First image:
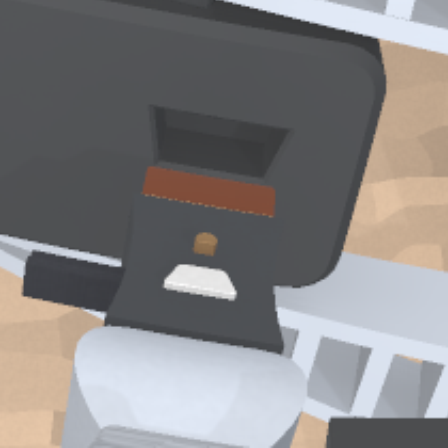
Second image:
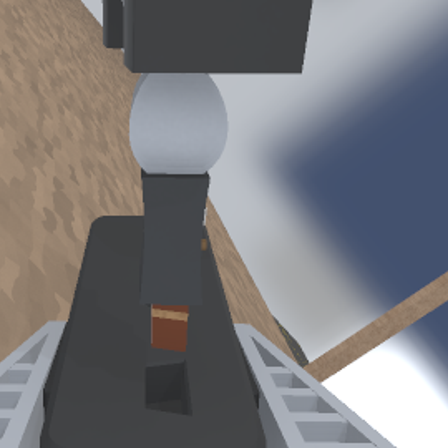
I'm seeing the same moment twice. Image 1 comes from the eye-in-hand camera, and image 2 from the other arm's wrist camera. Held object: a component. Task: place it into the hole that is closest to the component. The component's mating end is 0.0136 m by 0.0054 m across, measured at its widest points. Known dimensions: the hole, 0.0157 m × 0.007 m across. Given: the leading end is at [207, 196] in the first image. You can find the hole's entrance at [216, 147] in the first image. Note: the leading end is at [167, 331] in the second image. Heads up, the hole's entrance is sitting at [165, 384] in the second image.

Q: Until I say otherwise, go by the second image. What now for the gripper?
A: It's lined up and straight, so slide it straight in.
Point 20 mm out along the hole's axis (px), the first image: [204, 248]
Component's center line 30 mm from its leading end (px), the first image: [184, 386]
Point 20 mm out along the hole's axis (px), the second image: [169, 279]
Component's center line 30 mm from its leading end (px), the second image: [173, 151]
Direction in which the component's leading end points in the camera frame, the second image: [-0.02, 0.92, 0.40]
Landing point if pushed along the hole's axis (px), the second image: [165, 383]
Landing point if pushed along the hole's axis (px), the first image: [213, 147]
